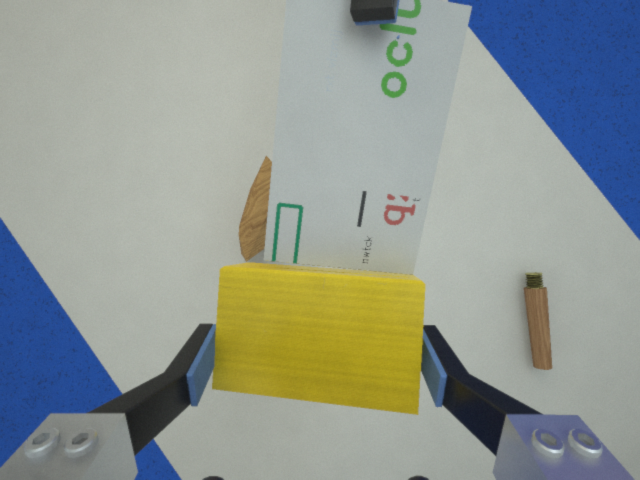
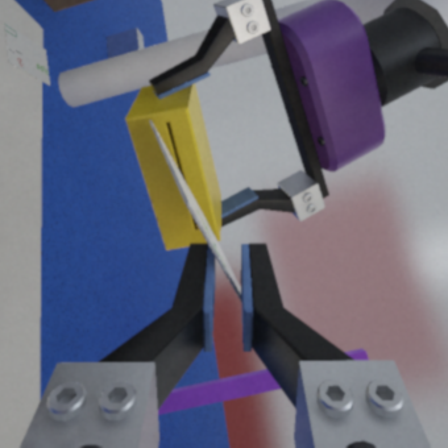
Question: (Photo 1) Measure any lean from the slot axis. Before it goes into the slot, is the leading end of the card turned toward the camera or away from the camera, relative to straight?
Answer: away

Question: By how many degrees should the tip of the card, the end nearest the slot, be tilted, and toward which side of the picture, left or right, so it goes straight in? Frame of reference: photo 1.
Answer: 5° to the right

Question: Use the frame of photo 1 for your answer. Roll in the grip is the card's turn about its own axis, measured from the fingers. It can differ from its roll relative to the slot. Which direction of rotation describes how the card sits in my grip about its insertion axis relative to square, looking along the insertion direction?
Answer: Counterclockwise

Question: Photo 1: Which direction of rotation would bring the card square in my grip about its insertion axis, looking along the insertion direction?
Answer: Clockwise

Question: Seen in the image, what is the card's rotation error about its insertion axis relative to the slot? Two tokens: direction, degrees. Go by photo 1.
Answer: anticlockwise 13

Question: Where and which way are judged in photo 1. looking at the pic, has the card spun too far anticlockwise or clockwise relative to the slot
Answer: anticlockwise

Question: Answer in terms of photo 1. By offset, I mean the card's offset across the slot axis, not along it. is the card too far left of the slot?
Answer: no

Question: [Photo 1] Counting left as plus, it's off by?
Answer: -4 mm

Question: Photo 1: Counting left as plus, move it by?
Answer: 4 mm
